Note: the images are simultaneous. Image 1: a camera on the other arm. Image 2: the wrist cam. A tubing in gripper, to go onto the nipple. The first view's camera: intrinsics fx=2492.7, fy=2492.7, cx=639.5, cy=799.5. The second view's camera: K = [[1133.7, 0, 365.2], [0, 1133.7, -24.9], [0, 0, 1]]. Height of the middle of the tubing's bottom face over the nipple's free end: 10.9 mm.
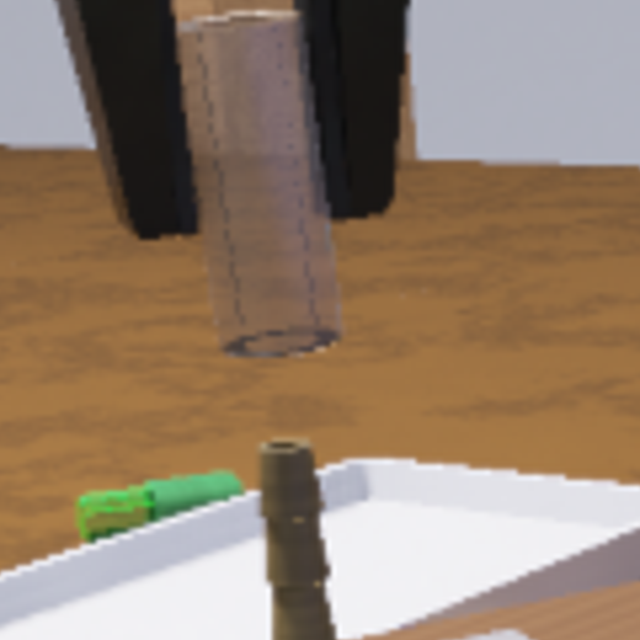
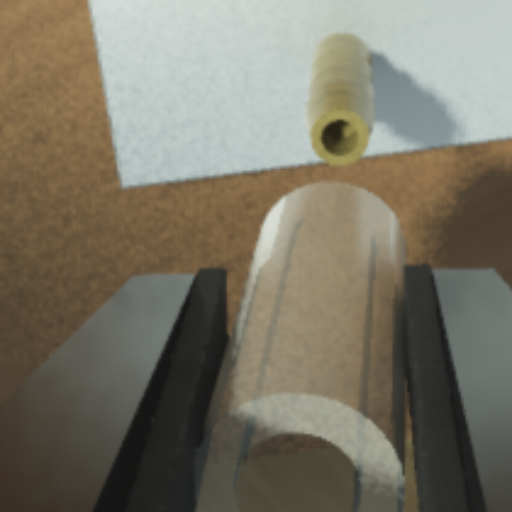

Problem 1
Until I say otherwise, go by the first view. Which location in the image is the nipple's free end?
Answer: (284, 445)
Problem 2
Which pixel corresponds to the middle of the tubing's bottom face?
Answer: (281, 342)
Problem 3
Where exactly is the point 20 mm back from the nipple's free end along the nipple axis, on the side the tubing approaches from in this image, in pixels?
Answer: (262, 237)
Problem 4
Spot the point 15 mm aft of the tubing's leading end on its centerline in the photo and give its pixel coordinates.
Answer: (258, 181)
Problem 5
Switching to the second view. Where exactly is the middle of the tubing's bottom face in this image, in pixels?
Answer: (332, 249)
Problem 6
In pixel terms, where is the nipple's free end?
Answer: (339, 137)
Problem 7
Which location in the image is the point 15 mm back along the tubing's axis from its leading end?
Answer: (317, 350)
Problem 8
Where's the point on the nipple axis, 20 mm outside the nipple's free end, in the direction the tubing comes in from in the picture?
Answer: (337, 225)
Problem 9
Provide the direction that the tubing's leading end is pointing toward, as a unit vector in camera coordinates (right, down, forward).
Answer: [0.04, -0.22, 0.98]
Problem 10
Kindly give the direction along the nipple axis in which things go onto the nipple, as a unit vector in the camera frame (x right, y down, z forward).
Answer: [-0.01, -0.17, 0.99]
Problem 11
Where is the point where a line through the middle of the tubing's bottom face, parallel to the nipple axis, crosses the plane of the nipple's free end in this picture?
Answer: (334, 199)
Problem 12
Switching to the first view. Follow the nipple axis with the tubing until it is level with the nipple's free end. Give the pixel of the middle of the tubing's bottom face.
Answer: (293, 456)
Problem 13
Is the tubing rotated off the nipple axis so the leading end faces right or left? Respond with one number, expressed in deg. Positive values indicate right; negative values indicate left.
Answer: +2
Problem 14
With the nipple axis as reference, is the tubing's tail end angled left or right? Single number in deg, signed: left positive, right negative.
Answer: +2
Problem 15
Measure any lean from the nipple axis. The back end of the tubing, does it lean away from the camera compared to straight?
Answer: No
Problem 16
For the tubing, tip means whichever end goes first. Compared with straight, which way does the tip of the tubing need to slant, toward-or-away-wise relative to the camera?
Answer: Toward the camera
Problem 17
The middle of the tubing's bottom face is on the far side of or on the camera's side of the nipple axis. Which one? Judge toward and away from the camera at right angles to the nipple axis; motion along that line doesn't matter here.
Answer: Camera's side
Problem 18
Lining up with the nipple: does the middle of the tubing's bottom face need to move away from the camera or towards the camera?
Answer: Away
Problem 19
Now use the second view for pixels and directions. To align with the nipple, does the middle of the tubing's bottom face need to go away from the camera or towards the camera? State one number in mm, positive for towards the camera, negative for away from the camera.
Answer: +5.8
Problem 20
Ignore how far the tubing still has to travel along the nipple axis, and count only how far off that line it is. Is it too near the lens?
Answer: No
